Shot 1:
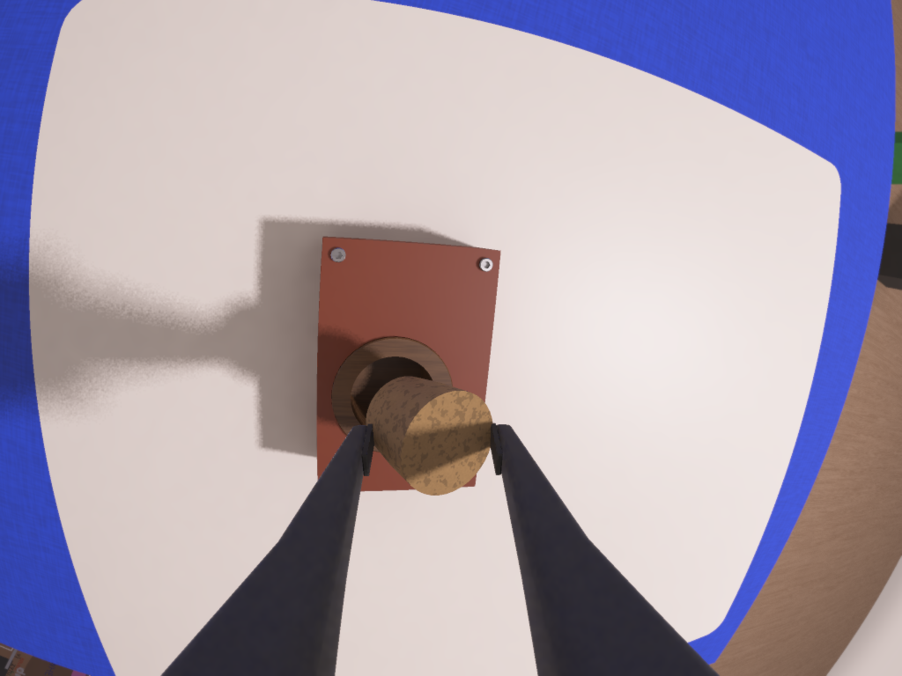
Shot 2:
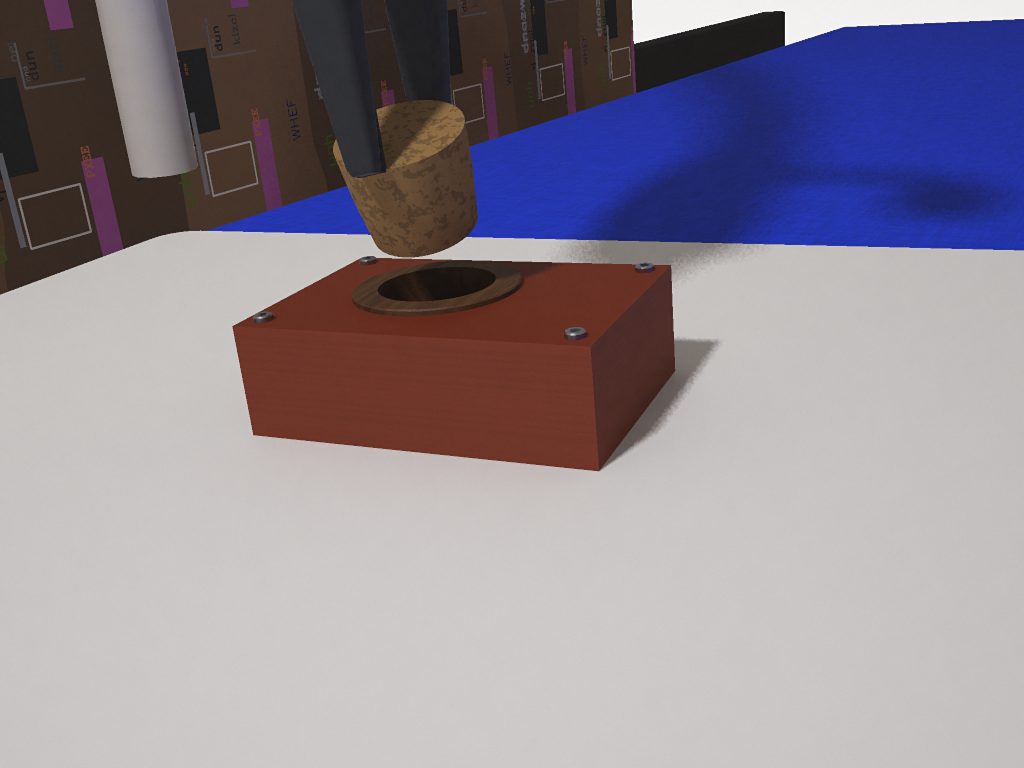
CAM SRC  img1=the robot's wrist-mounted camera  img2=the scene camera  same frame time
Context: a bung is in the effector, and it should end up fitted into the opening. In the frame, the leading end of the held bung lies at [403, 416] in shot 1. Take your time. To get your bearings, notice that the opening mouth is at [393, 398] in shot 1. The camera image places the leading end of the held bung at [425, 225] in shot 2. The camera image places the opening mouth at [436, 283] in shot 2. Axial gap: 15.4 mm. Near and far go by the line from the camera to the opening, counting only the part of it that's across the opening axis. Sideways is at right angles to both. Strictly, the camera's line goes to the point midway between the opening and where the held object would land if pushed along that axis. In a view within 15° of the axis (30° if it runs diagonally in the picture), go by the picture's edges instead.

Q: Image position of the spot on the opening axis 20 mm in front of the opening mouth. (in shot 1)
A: [403, 419]

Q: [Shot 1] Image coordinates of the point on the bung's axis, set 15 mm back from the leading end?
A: [428, 431]

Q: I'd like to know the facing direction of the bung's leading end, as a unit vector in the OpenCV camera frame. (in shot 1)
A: [-0.58, -0.17, 0.79]

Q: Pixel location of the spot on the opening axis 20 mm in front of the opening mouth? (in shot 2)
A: [427, 207]

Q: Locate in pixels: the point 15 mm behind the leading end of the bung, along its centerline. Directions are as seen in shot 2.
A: [410, 175]

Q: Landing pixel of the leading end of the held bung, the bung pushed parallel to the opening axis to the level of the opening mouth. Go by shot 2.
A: [432, 284]

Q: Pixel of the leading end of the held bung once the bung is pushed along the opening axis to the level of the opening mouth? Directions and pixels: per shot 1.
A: [395, 400]

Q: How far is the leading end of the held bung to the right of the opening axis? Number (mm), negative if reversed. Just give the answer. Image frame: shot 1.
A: 0.4

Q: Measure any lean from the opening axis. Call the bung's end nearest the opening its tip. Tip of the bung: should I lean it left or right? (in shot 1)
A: Right.

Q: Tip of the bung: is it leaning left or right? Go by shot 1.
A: Left.

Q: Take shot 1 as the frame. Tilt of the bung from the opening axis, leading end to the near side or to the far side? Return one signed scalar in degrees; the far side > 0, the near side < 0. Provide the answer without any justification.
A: -7.6

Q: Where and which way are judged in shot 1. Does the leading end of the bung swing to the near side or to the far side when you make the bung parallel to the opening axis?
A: Far side

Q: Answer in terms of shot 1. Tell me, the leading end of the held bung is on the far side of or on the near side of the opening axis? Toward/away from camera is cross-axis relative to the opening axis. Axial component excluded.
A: Far side

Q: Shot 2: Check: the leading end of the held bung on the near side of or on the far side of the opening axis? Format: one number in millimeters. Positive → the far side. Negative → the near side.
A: -0.3
